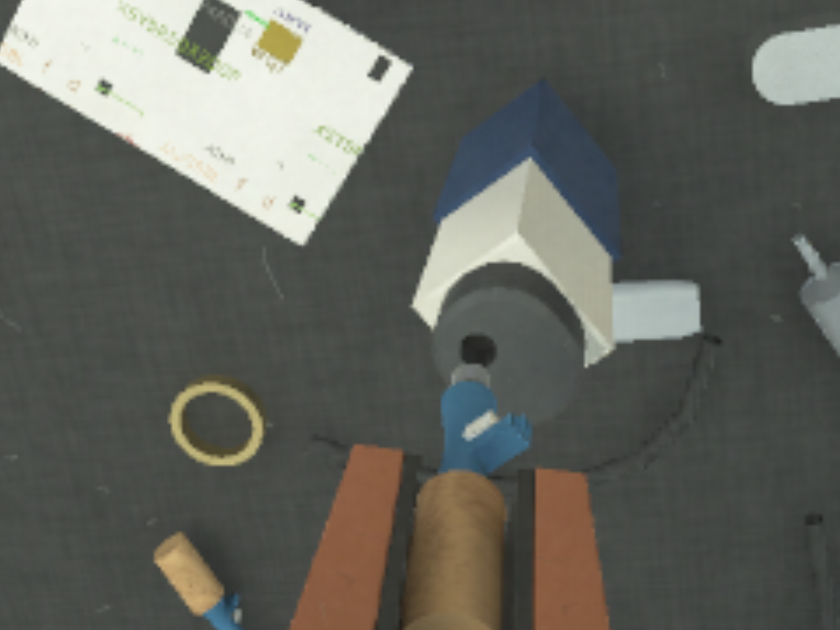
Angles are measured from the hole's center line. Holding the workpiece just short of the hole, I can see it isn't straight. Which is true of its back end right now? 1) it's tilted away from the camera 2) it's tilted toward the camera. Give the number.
1
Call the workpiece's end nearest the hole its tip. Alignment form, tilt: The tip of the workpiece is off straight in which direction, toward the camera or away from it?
The tip is off straight by 2° toward the camera.
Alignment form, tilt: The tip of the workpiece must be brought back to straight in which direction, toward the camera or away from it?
The tip must be brought back 2° away from the camera.
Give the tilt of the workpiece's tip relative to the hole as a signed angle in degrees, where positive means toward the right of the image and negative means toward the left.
-4°
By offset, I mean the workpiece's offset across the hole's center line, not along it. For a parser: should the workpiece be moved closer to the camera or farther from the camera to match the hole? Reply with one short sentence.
It should be moved farther from the camera.
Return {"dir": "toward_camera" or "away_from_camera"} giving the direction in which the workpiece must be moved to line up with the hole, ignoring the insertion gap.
{"dir": "away_from_camera"}
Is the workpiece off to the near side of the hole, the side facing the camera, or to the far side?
near
